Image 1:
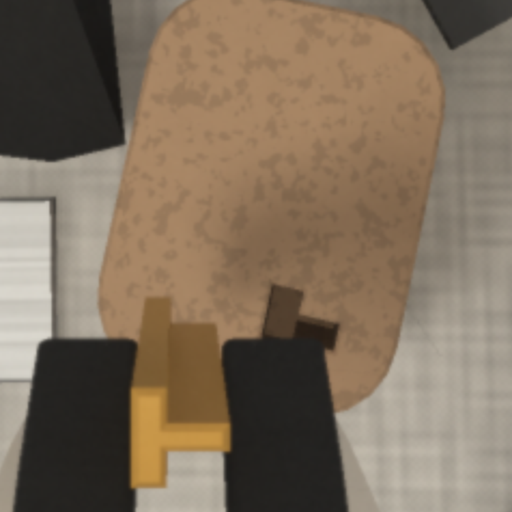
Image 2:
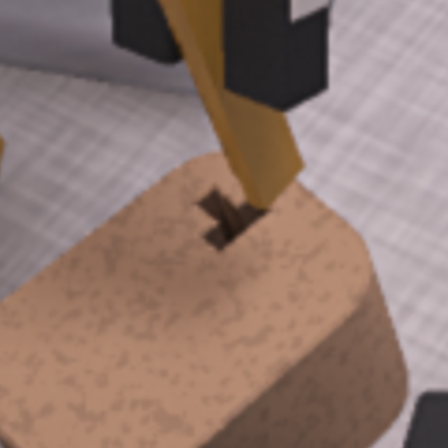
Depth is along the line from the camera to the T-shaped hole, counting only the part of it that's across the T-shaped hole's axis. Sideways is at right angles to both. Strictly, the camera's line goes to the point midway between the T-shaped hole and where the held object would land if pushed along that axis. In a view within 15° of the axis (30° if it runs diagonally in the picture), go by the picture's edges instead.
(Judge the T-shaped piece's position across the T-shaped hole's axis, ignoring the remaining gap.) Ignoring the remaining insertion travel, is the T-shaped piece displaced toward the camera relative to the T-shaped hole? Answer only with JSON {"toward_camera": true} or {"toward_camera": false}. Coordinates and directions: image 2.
{"toward_camera": true}
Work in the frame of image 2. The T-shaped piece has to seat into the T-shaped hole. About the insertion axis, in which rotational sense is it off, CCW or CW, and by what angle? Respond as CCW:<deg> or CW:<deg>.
CCW:12
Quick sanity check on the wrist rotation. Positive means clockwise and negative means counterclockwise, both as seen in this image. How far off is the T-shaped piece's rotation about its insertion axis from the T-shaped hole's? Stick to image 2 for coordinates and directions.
-12°
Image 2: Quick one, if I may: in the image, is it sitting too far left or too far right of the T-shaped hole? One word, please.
right
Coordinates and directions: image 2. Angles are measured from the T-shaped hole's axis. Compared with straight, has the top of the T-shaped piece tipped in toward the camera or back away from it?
It has tipped 6 degrees back away from the camera.
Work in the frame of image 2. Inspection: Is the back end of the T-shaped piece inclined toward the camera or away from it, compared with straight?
The back end is inclined 6° away from the camera.
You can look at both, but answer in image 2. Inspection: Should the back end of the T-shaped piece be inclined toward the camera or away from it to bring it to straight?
The back end should be inclined 6° toward the camera.
